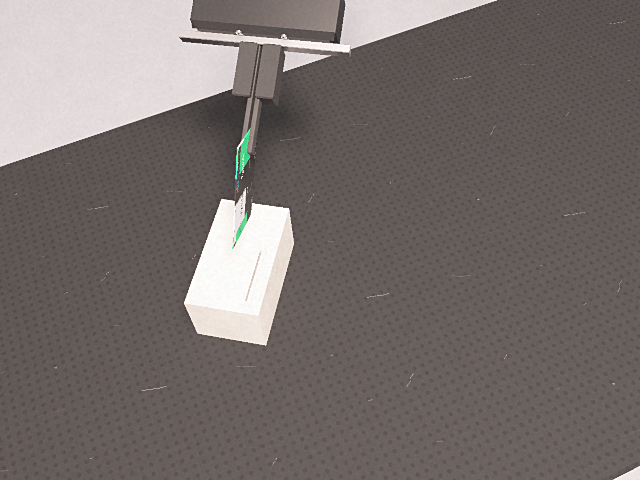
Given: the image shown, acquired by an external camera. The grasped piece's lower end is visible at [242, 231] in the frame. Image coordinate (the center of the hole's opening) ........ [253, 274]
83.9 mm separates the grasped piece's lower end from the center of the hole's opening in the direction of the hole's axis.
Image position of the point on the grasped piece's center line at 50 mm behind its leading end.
[245, 176]
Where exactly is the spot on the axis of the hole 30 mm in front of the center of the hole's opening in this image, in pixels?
[249, 257]
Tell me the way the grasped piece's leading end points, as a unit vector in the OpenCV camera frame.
[-0.11, 0.83, 0.55]
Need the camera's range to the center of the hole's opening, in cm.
61.0 cm
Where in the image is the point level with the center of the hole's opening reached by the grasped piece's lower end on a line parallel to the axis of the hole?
[255, 283]
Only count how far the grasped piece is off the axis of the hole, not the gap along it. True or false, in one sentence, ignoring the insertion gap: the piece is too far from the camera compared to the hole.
False, it is not too far from the camera.
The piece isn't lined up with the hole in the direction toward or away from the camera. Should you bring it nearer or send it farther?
Farther
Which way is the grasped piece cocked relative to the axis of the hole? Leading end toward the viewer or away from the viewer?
Toward
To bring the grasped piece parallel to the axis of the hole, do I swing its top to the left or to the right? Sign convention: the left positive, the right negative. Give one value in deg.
14
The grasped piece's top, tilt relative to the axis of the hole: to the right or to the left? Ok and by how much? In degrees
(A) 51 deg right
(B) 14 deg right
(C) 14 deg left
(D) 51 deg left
B
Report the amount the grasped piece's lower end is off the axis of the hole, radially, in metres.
0.010 m
